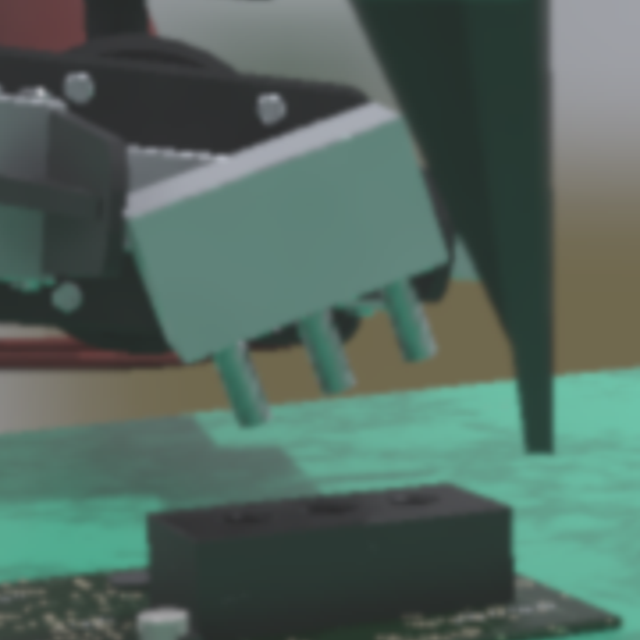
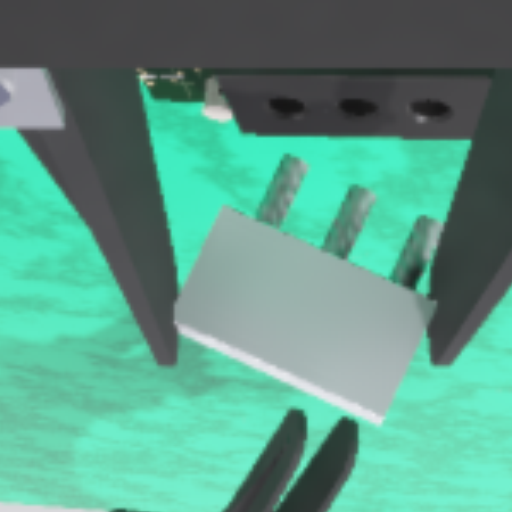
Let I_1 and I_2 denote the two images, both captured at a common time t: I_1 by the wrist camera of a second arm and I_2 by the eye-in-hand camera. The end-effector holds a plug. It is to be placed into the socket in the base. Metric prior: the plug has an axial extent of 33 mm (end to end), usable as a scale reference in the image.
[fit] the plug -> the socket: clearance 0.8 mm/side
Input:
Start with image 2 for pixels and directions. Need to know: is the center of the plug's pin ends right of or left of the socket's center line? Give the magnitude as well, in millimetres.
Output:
Right, 2 mm
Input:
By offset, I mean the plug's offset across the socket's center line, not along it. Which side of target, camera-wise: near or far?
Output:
Near.
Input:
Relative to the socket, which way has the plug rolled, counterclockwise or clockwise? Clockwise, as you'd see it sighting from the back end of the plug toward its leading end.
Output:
Clockwise
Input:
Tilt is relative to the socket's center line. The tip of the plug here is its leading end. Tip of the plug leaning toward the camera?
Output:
Yes
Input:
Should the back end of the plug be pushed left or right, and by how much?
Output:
Right, 19°
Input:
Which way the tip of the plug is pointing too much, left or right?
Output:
It points too much to the right.
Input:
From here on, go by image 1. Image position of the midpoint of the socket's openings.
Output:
(330, 508)
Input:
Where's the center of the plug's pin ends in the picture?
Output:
(338, 388)
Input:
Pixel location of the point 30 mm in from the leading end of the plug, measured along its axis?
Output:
(263, 177)
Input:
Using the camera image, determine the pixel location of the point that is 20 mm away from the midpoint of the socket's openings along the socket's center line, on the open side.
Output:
(324, 359)
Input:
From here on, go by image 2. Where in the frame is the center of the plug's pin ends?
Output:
(363, 191)
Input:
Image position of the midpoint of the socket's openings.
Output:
(357, 110)
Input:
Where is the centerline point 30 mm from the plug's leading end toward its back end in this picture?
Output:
(284, 358)
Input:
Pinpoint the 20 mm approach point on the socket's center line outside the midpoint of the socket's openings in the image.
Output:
(344, 223)
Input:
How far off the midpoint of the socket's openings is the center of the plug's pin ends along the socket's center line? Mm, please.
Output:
16 mm
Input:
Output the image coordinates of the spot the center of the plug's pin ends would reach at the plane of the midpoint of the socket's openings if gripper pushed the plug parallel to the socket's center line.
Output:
(373, 101)
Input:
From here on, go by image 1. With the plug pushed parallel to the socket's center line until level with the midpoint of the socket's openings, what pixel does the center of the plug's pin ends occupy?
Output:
(342, 502)
